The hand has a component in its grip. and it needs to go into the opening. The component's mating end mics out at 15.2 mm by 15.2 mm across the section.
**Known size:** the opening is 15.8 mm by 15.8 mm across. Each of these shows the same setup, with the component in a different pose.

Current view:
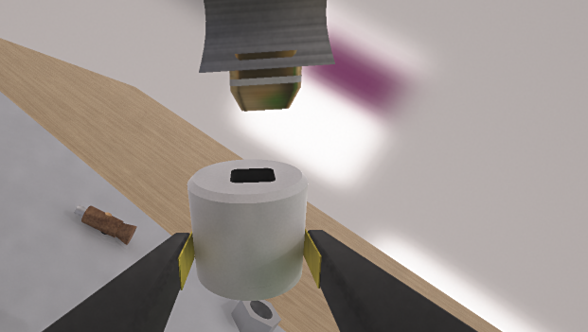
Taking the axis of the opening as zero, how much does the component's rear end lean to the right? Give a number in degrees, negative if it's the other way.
-1
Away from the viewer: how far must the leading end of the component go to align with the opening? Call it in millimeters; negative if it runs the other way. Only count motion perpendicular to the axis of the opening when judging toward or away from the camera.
32
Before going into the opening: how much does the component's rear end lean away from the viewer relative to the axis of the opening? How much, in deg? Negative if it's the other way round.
0
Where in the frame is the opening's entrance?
(252, 175)
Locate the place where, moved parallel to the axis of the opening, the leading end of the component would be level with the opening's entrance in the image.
(264, 212)
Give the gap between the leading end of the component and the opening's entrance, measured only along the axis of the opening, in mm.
27 mm

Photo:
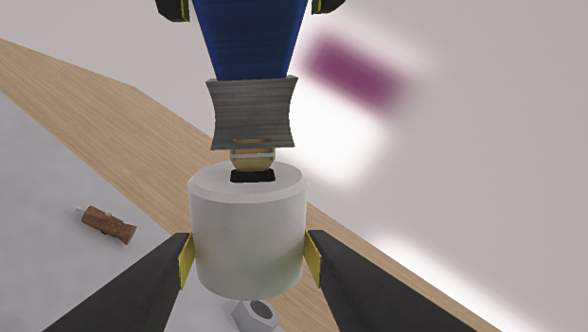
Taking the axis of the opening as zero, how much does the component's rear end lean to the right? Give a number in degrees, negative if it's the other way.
0
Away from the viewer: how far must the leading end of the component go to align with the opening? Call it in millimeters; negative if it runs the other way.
0
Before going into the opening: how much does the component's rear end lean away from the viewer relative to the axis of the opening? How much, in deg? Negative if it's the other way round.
0
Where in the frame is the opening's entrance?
(252, 175)
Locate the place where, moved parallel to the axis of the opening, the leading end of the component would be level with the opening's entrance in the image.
(252, 175)
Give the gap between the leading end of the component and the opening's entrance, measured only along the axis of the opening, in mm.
3 mm

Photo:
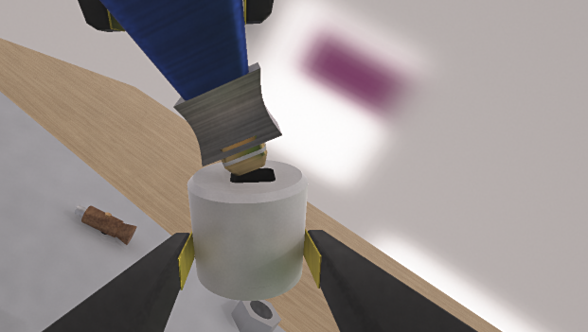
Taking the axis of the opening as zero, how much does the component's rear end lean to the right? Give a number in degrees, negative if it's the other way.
-20
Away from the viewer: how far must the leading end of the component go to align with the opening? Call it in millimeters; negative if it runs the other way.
1
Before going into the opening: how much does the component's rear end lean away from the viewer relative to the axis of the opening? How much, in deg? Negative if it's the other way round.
-5
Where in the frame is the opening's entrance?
(252, 175)
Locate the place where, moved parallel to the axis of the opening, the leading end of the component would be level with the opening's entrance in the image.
(250, 176)
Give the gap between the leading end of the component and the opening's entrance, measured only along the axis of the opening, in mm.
4 mm

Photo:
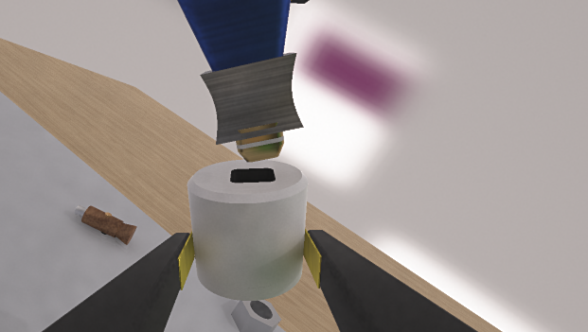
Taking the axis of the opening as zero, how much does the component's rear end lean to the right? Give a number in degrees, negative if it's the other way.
-9
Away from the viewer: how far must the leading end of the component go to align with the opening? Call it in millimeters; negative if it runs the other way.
3
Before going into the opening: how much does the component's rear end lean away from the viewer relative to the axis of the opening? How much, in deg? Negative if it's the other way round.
-1
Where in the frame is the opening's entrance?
(252, 175)
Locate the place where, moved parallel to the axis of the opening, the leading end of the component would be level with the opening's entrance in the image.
(262, 177)
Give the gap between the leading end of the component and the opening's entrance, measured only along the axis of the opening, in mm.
8 mm

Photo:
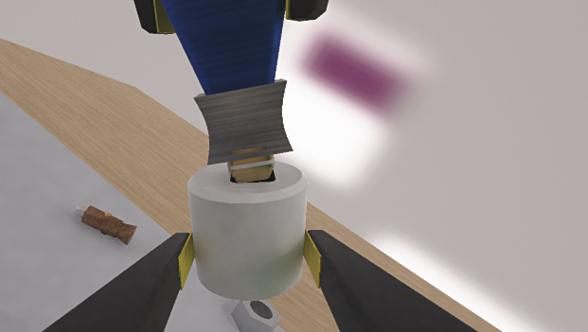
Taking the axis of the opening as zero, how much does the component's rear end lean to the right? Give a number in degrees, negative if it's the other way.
-7
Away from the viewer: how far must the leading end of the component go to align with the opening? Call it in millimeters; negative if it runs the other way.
4
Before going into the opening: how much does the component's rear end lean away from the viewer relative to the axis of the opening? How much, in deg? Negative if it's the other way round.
1
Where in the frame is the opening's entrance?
(252, 175)
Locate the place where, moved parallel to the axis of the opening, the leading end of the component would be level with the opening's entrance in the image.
(253, 178)
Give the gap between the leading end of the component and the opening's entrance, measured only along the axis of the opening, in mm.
1 mm

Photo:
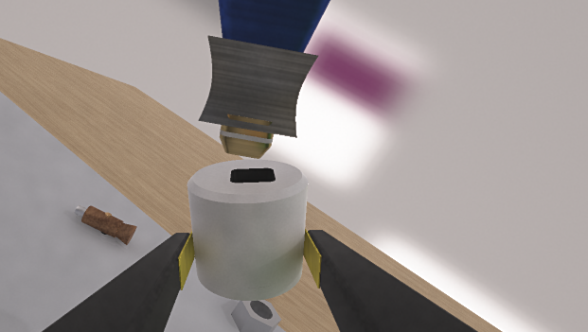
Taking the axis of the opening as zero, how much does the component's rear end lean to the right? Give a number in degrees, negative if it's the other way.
12
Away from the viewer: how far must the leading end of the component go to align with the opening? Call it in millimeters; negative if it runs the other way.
13
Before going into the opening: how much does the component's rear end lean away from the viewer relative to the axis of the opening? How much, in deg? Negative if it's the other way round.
-2
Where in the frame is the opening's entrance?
(252, 175)
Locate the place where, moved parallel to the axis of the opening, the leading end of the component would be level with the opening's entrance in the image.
(244, 188)
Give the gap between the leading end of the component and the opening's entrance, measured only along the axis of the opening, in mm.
12 mm
